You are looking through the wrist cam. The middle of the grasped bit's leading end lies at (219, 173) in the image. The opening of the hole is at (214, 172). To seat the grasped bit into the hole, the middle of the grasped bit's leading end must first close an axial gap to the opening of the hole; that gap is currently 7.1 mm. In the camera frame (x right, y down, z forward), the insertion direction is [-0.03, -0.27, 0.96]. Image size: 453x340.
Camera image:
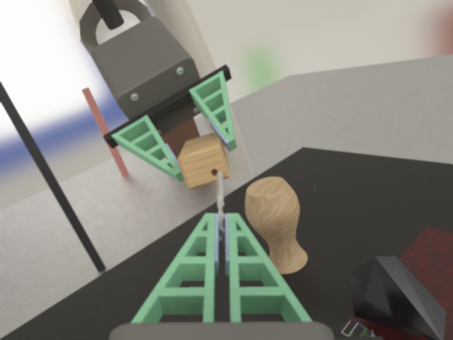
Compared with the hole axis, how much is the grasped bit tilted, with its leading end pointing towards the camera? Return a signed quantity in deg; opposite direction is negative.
19

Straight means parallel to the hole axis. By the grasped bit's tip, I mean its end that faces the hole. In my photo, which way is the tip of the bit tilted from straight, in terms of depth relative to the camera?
Toward the camera
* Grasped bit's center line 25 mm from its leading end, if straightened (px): (220, 188)

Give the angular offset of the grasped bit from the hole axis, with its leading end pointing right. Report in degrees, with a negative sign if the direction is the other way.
0
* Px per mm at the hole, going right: 1.8
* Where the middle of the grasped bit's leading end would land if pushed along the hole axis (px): (219, 170)
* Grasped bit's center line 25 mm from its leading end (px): (220, 203)
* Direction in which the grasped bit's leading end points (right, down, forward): [-0.04, -0.56, 0.83]
